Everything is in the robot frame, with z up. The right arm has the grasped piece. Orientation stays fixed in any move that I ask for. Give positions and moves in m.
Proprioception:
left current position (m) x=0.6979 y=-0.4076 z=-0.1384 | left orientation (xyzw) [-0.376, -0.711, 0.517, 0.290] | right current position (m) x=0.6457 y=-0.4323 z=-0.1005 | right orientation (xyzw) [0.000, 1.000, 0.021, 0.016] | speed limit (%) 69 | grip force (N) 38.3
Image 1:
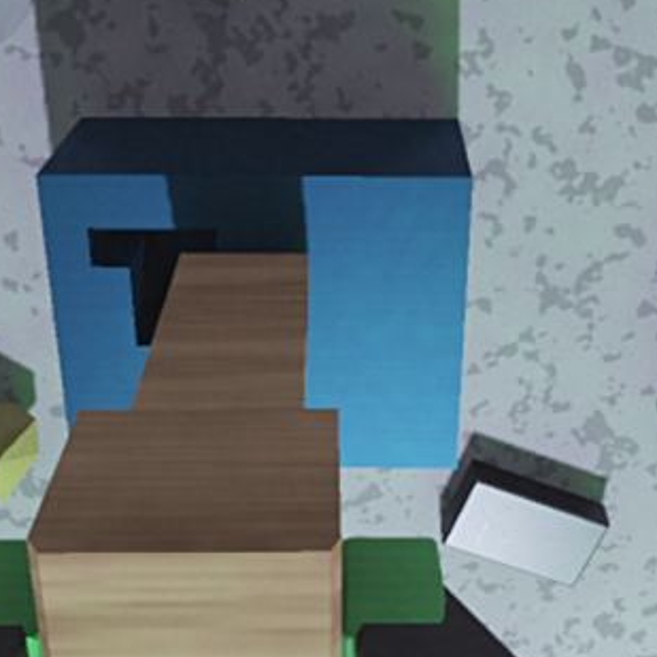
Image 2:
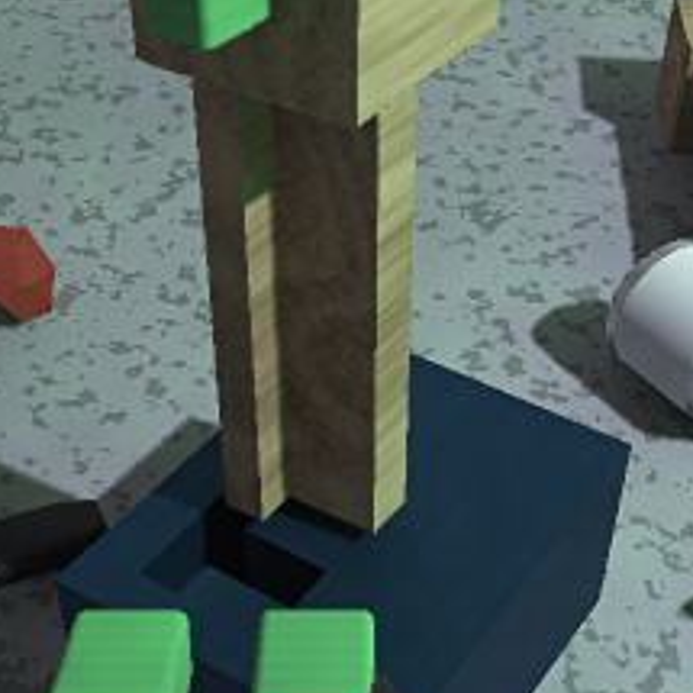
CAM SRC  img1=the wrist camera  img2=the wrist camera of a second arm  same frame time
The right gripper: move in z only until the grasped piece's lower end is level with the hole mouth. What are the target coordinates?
x=0.6457 y=-0.4323 z=-0.1024

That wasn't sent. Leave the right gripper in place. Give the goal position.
x=0.6457 y=-0.4323 z=-0.1005
